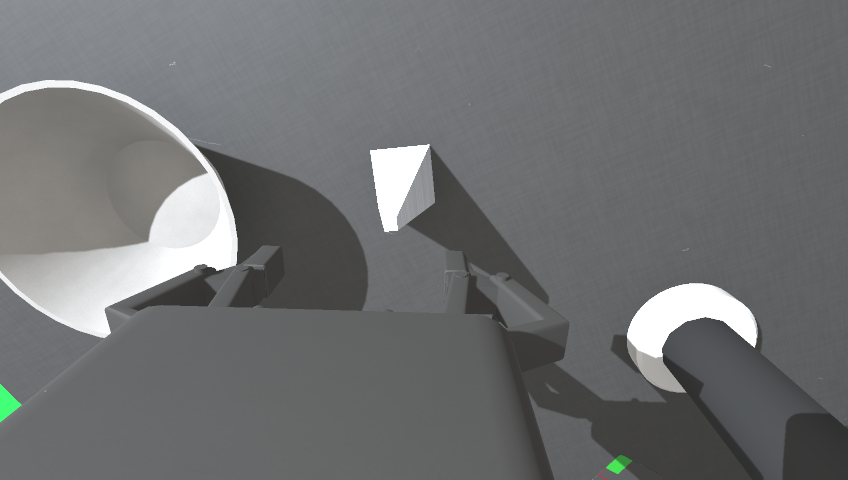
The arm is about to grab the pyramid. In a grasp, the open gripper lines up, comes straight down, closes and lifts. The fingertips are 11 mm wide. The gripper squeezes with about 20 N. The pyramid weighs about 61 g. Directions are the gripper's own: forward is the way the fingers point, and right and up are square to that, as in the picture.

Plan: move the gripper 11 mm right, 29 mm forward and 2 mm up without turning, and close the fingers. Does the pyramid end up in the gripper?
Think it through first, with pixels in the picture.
Open fingertips: [325, 233] and [463, 237]
Their height above the table: 99 mm
Way in: clear.
The fingers overlap it by 3 mm from their tips.
Width at the pads: 6 mm
Once gripped, the pads press on it about 10° from head-on.
Weight: about 61 g
Center of mass: [400, 187], 3 mm horizontally from the middle of where it's gripped
The pads can hold that.
Answer: Yes.

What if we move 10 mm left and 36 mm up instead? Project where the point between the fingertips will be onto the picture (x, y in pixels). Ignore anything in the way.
[336, 179]

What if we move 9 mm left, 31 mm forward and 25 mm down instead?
[356, 282]
